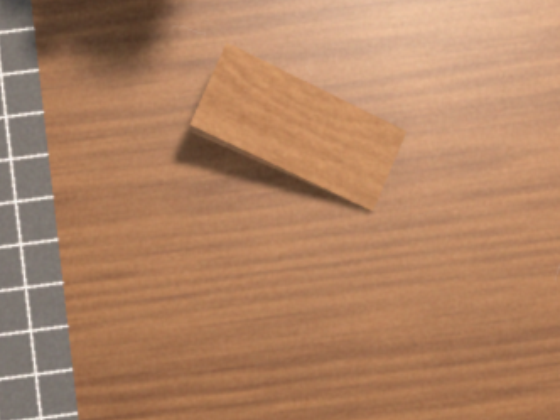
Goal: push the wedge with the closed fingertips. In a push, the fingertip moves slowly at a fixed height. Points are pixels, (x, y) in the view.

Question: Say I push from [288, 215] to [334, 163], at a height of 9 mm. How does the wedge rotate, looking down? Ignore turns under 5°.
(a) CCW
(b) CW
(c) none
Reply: a
